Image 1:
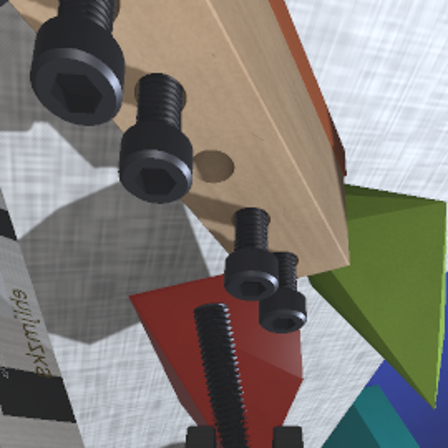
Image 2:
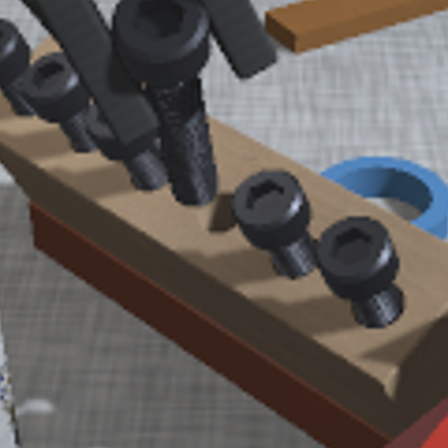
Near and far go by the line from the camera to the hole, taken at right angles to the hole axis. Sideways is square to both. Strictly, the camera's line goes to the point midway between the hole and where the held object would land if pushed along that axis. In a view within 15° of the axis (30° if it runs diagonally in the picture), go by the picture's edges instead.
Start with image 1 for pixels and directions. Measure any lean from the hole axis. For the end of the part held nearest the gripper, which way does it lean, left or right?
right

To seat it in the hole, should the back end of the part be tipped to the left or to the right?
left

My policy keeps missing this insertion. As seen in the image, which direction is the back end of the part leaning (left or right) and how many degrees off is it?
Right, 11 degrees

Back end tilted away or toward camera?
away

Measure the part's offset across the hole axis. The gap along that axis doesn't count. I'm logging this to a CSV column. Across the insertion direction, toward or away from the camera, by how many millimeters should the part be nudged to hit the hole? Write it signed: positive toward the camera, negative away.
14

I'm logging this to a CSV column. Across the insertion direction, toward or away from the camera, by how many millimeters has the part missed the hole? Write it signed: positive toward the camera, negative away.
-14

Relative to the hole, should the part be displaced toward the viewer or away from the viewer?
Toward the viewer
